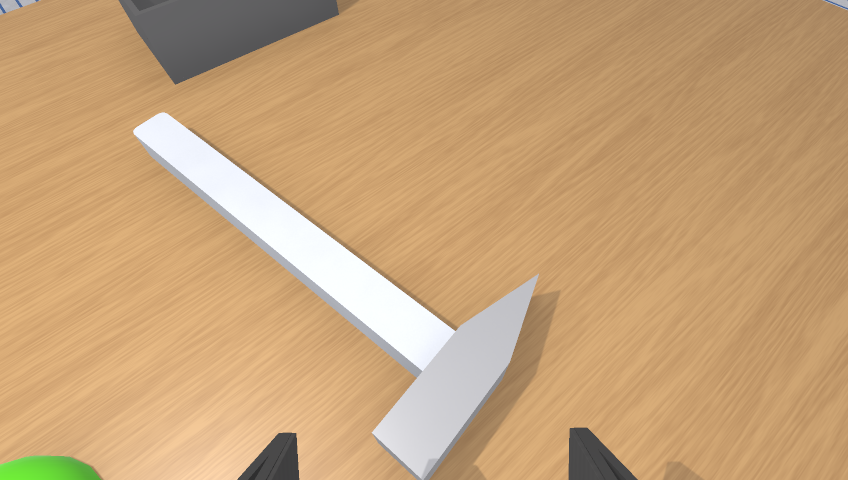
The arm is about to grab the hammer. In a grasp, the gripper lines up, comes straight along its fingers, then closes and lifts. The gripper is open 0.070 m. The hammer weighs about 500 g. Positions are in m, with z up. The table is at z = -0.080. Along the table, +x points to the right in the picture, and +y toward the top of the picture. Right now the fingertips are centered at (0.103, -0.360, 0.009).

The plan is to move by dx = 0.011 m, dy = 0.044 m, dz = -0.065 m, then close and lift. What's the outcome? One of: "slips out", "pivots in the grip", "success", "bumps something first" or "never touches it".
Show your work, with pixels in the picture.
Open fingertips: (375, 367) and (538, 364)
Their height above the table: 0.024 m
Way in: clear.
The fingers overlap it by 0.009 m from their tips.
They meet a corner or a slope.
That's too steep for friction to hold.
Answer: slips out
